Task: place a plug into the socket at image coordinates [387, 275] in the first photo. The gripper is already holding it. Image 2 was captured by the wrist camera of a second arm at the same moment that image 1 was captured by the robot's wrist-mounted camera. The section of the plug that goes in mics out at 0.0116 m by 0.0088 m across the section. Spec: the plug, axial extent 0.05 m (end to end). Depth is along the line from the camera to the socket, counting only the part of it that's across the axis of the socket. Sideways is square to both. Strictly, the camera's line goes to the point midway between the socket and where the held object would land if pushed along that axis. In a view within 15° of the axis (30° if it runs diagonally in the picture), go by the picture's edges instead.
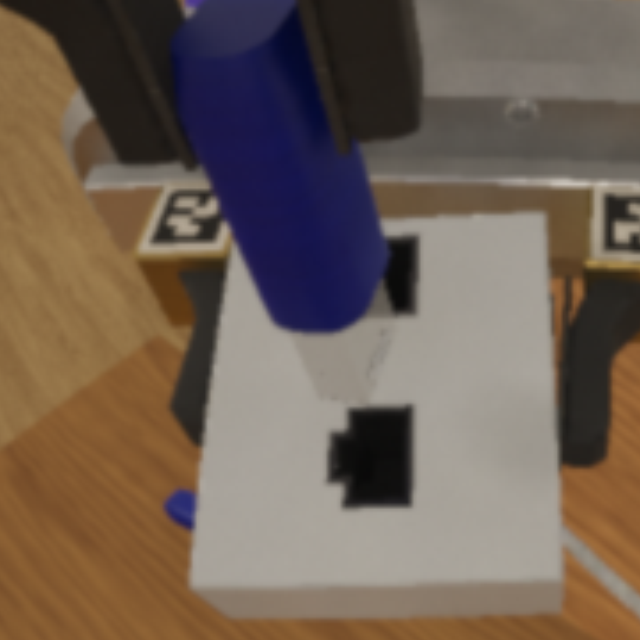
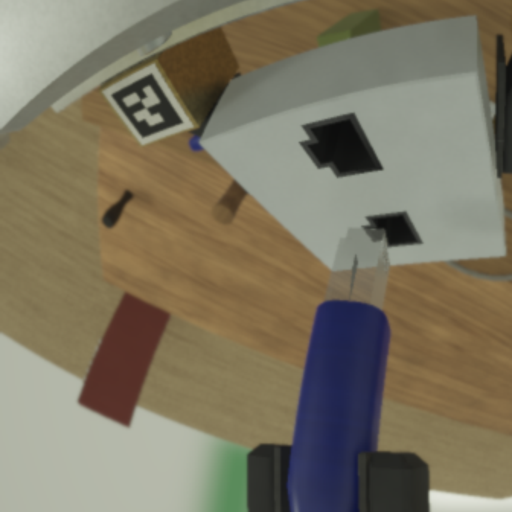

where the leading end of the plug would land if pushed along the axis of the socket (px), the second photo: [375, 209]
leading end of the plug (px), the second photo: [370, 246]
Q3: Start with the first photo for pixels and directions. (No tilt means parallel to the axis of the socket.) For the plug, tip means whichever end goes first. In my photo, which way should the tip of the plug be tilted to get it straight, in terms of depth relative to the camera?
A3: Away from the camera
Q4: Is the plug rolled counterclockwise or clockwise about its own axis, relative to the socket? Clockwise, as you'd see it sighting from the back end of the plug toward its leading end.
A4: clockwise
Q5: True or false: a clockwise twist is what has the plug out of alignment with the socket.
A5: True
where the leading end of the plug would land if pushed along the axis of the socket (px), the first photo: [370, 394]
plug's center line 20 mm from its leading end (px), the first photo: [317, 251]
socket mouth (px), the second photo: [344, 148]
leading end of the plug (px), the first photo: [358, 363]
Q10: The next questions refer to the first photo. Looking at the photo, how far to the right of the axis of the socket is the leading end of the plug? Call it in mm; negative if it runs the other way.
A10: -7.0
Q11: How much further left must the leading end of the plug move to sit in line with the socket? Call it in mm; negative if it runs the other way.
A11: -7.0
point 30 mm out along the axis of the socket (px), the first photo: [349, 127]
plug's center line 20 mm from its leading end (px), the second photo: [350, 346]
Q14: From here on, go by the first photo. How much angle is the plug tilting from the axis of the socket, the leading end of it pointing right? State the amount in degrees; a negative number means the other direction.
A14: 0.5
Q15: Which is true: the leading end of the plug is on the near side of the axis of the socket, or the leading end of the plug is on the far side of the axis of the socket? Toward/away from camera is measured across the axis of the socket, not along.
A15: near side
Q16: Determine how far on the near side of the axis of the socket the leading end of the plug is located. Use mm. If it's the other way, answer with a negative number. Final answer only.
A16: 17.2
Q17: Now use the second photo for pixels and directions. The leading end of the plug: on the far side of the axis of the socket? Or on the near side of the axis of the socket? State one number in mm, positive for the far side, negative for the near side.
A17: 17.1
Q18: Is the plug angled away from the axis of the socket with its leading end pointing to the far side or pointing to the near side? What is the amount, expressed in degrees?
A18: far side, 5.2°
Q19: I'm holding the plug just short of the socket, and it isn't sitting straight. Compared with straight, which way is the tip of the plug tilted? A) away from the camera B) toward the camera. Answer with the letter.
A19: A
